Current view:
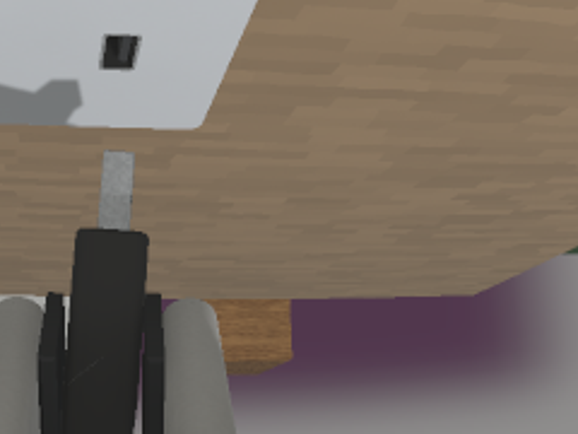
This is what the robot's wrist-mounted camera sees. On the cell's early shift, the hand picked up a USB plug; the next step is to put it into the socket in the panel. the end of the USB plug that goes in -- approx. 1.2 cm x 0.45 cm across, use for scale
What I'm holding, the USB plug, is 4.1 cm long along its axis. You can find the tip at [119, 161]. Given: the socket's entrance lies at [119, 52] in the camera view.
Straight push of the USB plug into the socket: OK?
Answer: No. Swing the USB plug's rear end 4° to the right and 3° toward the viewer, pivoting on its tip. Twist it 5° clockwise, as seen from its rear end. Then slide it straight in.

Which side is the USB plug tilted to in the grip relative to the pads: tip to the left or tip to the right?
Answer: Right

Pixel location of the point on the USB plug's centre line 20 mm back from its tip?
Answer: [109, 294]

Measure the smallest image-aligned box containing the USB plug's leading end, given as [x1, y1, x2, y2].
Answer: [103, 149, 134, 172]

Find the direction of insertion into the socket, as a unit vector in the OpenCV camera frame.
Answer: [-0.01, -0.92, 0.39]

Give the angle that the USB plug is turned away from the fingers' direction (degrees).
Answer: 55

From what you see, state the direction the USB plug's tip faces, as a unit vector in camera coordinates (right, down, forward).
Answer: [0.07, -0.94, 0.33]

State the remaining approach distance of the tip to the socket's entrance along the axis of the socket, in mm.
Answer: 17.8 mm

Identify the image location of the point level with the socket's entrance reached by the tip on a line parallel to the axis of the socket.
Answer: [119, 52]

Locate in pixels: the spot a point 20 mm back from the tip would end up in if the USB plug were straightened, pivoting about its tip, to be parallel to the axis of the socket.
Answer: [119, 293]
